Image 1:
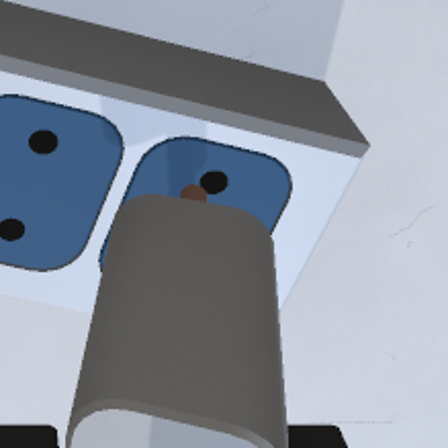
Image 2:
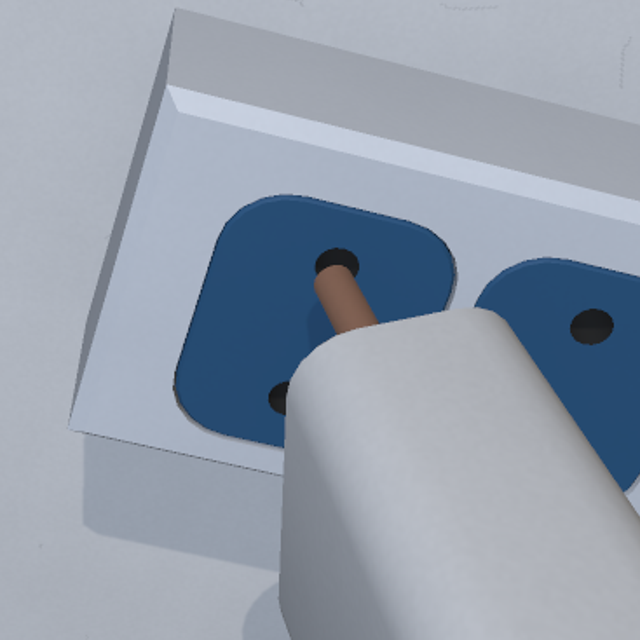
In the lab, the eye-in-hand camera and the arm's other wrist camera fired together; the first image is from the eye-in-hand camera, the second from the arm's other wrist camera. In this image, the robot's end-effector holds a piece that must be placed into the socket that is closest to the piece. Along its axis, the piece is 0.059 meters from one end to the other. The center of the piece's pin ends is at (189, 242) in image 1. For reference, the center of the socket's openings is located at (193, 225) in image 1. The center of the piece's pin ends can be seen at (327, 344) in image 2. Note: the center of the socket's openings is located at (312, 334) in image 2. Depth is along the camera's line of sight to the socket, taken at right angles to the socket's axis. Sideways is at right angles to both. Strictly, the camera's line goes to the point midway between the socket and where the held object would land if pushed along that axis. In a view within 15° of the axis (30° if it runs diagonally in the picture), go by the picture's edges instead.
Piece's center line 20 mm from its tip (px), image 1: (183, 321)
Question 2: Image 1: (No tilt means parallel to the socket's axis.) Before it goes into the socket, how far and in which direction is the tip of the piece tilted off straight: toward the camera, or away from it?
11° away from the camera
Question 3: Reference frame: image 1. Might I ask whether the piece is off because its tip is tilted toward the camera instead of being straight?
No
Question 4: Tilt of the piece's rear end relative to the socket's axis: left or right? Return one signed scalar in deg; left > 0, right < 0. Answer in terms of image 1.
13
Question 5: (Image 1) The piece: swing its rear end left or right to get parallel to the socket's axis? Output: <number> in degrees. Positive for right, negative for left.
13
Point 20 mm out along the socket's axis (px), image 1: (225, 314)
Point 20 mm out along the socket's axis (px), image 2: (323, 460)
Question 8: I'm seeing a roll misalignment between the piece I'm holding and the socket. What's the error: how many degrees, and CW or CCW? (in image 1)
16° CCW
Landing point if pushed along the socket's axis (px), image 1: (184, 229)
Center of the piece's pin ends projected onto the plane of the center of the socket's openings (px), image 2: (325, 327)
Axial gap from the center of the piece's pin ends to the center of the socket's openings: 3.1 mm
